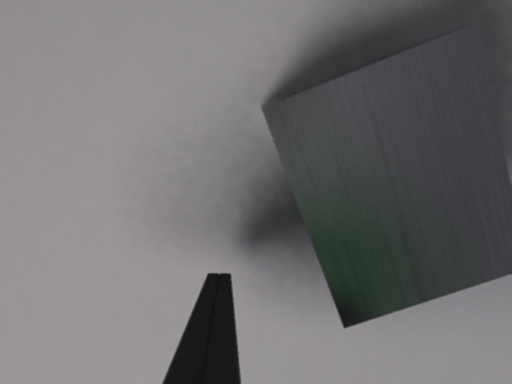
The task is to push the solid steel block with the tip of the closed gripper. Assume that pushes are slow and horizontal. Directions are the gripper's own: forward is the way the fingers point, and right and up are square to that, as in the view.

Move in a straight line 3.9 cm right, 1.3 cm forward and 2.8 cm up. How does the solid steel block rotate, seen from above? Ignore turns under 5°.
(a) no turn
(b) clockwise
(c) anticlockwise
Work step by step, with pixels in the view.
The push goes from [220, 283] to [352, 193].
In the view, it goes mostly right.
The center of mass is at [380, 178].
The push's line passes through the center of mass.
Pushing right, through the center of mass, slides it with almost no turn.
Answer: a

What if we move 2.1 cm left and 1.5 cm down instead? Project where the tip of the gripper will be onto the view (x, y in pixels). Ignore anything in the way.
[161, 307]

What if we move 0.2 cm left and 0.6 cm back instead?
[212, 300]
